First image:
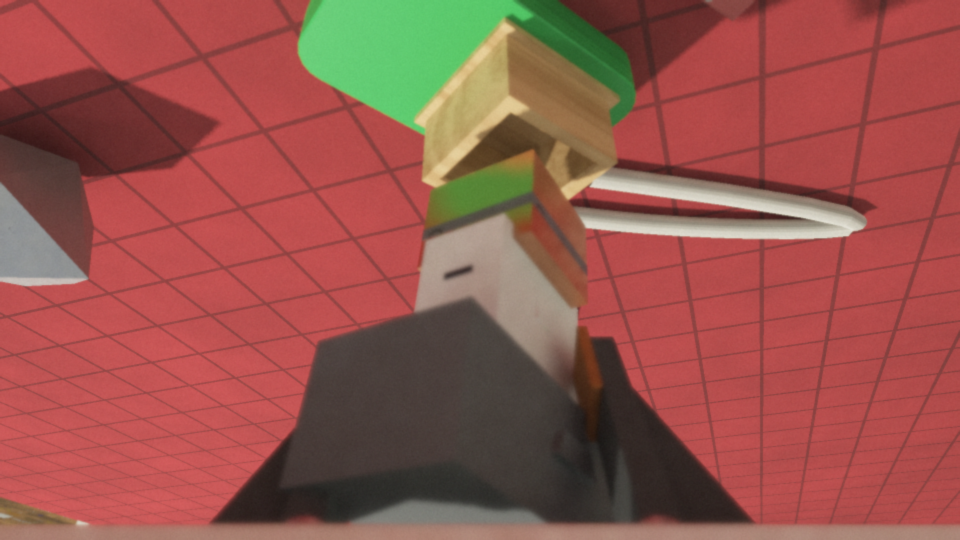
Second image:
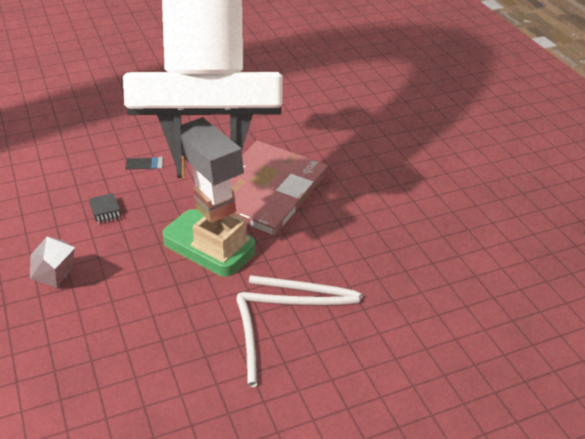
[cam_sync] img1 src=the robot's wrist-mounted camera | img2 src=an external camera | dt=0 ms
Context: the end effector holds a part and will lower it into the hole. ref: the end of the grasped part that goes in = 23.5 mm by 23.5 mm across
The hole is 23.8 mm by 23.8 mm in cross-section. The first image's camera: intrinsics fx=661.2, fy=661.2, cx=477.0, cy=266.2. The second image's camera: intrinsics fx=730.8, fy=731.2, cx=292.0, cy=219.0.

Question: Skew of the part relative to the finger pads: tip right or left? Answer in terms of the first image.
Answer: right

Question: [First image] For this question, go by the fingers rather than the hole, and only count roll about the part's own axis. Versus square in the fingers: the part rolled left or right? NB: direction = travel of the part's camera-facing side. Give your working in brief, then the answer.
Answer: Across its tip, its midline runs from (464, 220) to (558, 187)
Square in the fingers, that would run from (456, 201) to (563, 207)
So it's rolled about 31° left
Final answer: left

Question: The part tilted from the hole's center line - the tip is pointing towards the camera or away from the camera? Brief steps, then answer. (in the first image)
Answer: If it were straight, the part would be seen about 50° from end-on
It's seen about 46° from end-on
Its tail end leans 50 - 46 = 4° towards the camera, so its tip points away from the camera
Final answer: away

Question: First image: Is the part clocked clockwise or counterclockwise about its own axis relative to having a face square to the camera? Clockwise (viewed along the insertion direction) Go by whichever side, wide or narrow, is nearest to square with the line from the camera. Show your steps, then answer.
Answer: Across its tip, its midline runs from (464, 220) to (558, 187)
Square to the camera, that would run from (456, 201) to (563, 207)
So it's rolled about 32° counterclockwise
Final answer: counterclockwise

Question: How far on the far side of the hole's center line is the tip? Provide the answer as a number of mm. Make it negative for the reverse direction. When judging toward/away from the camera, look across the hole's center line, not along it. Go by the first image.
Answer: -2.4

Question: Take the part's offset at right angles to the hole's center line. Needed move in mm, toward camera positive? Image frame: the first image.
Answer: -2.4 mm

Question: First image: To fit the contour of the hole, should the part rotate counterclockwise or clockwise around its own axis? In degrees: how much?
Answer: counterclockwise, 21 degrees

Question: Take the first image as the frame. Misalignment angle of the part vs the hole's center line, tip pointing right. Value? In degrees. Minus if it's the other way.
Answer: 4
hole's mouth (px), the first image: (518, 171)
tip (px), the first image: (509, 204)
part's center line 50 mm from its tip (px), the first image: (494, 430)
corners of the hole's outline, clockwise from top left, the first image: (443, 178), (511, 114), (595, 164), (524, 219)
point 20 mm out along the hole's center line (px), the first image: (521, 244)
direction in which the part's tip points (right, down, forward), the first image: [0.08, -0.78, 0.62]
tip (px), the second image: (216, 210)
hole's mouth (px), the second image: (219, 223)
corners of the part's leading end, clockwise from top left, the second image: (197, 209), (221, 199), (235, 212), (211, 223)
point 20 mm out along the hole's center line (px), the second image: (218, 204)
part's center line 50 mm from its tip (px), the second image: (209, 158)
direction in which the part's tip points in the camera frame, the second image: [0.05, 0.79, 0.62]
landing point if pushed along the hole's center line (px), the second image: (216, 221)
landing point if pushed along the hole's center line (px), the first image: (508, 164)
